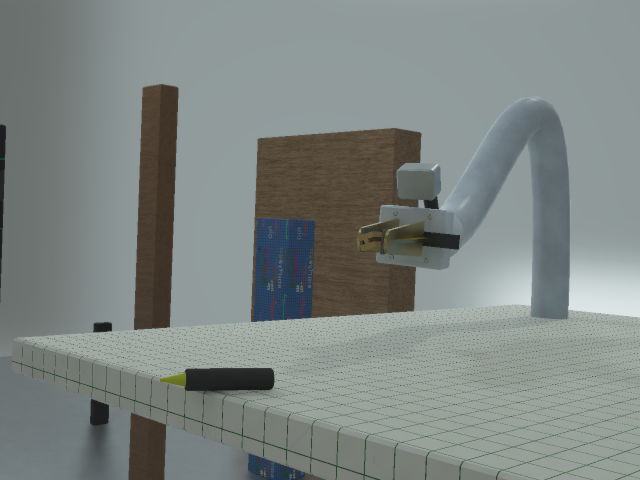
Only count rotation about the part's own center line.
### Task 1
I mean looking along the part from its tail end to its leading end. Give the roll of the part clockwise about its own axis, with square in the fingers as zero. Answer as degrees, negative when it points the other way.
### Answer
21.1
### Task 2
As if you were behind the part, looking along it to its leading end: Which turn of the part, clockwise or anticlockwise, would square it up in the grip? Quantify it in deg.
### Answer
Anticlockwise, 21.1 degrees
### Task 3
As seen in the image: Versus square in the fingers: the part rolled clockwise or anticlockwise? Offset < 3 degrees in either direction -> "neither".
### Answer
Anticlockwise
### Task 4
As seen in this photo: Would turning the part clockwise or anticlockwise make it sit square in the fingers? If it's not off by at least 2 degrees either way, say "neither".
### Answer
Clockwise
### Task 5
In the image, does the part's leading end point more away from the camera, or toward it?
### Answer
Toward
